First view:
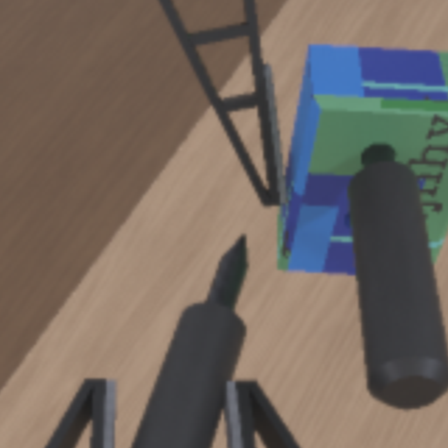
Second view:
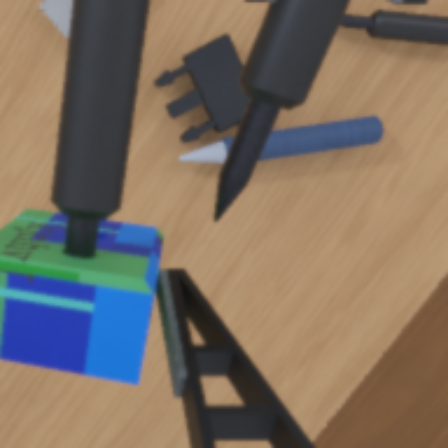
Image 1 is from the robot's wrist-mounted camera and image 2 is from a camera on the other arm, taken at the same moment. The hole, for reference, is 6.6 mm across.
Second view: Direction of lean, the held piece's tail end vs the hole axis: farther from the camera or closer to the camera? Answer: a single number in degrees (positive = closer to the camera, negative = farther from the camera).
1

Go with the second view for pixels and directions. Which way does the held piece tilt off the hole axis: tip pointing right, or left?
Left
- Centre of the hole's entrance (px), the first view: (360, 219)
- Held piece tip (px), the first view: (243, 235)
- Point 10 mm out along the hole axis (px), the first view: (364, 253)
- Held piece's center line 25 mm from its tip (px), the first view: (214, 322)
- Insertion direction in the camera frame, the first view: [0.08, -0.79, 0.61]
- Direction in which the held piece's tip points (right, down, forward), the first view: [0.29, -0.74, 0.60]
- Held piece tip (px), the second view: (215, 221)
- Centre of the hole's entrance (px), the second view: (91, 234)
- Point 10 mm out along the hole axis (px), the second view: (97, 186)
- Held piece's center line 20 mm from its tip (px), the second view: (257, 123)
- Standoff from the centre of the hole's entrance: 6.2 mm
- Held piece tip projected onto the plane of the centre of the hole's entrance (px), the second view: (209, 251)
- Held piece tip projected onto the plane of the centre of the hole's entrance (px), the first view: (244, 215)
